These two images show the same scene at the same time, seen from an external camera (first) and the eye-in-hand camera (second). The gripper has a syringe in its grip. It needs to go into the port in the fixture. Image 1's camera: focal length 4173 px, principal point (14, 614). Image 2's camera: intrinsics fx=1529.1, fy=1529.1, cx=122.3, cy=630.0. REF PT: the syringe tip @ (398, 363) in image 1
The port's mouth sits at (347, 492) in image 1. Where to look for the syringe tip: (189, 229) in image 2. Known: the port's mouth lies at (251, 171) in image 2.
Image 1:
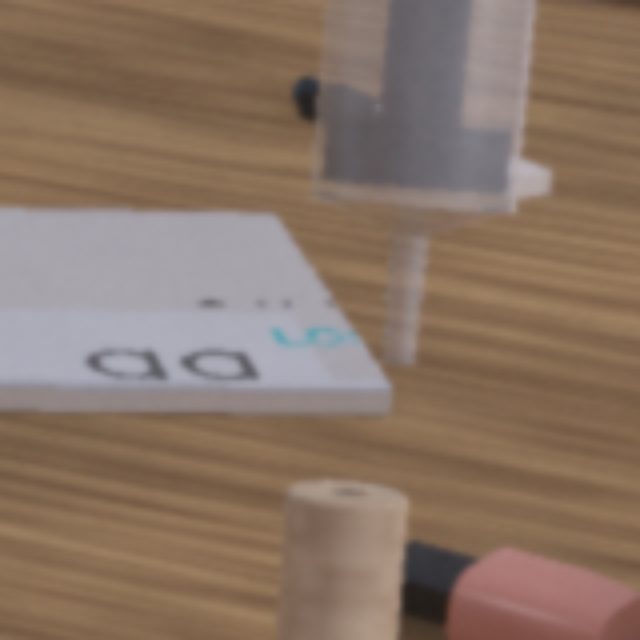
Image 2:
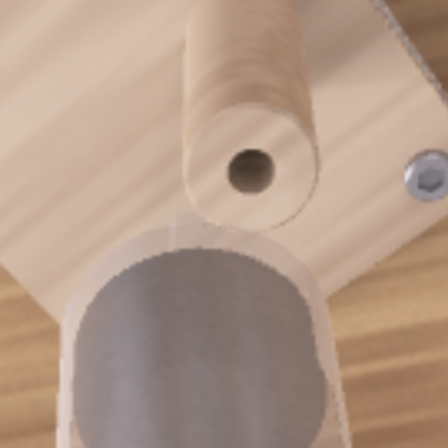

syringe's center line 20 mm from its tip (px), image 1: (416, 159)
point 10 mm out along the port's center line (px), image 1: (354, 394)
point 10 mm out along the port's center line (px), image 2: (254, 222)
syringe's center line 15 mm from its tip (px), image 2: (195, 336)
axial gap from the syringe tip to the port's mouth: 14.1 mm
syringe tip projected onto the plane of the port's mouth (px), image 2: (190, 157)
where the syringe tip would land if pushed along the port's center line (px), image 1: (386, 503)

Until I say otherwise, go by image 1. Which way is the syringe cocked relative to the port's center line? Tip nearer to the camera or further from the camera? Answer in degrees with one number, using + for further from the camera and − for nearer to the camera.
-5

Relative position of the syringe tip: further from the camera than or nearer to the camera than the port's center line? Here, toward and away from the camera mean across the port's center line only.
nearer

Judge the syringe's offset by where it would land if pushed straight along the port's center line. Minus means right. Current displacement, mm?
-4.0 mm
